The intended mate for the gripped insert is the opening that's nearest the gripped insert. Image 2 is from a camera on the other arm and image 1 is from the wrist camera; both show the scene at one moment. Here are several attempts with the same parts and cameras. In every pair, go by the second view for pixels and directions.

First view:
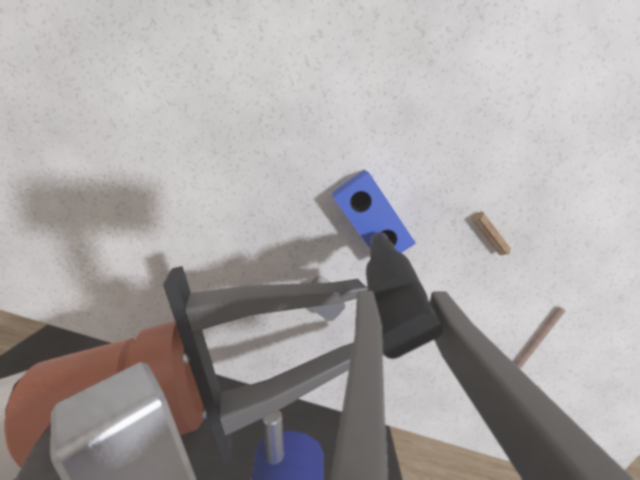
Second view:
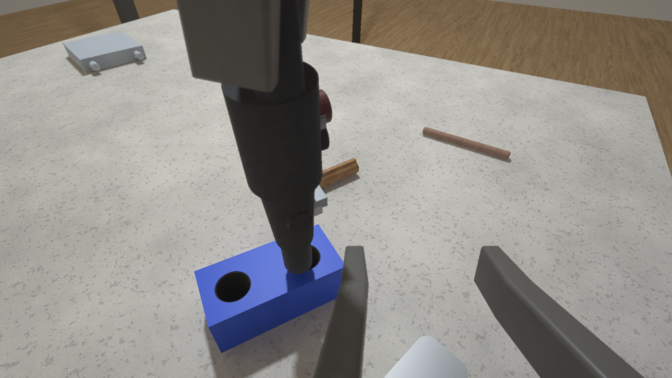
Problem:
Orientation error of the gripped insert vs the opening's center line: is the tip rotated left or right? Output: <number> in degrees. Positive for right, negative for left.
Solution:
1
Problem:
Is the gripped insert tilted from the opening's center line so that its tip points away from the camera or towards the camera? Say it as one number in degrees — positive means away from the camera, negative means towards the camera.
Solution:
5
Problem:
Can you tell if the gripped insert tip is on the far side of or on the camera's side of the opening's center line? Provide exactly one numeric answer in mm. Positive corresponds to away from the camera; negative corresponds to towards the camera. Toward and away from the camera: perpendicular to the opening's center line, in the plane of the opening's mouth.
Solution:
-5
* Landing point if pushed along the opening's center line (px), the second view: (299, 268)

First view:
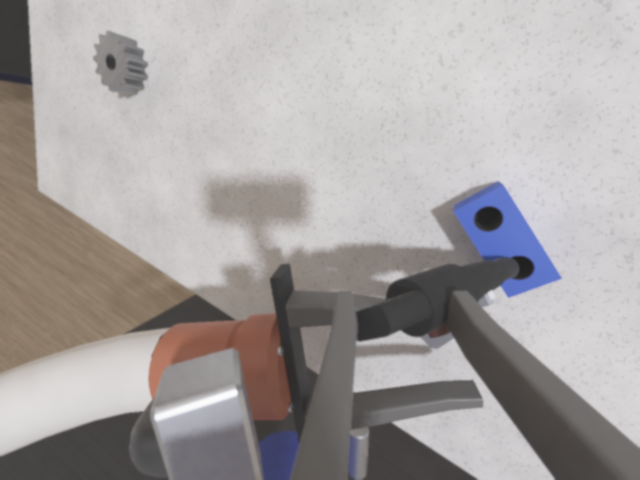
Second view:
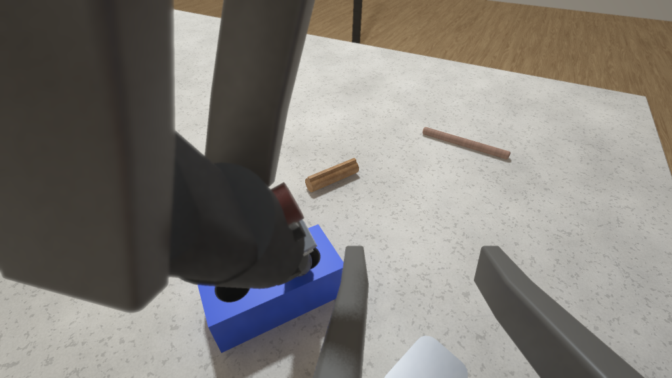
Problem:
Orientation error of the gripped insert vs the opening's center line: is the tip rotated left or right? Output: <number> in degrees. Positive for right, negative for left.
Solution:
10
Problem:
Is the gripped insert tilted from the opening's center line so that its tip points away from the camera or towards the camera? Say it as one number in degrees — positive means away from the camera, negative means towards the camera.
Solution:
30
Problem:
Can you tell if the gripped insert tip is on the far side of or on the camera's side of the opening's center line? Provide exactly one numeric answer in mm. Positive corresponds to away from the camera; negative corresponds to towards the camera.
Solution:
-5
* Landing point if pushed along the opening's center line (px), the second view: (298, 268)

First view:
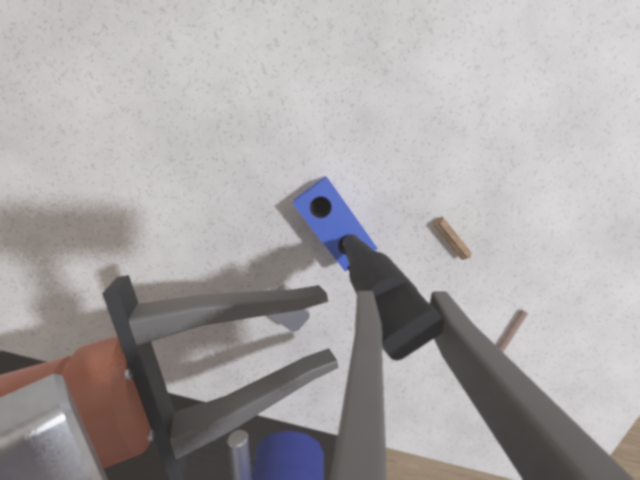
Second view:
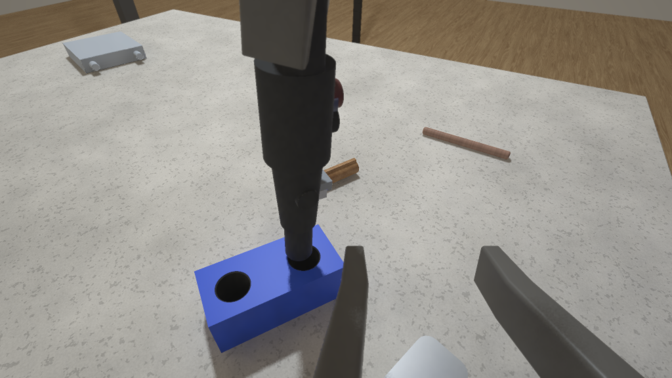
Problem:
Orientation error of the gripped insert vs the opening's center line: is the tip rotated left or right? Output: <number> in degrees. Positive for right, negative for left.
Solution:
-3
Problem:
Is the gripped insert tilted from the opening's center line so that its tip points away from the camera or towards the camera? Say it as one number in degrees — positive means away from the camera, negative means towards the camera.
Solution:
-1
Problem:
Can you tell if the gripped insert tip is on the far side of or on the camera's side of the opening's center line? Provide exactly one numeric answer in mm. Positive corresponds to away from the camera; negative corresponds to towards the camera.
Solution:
2
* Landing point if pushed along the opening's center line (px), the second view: (299, 253)
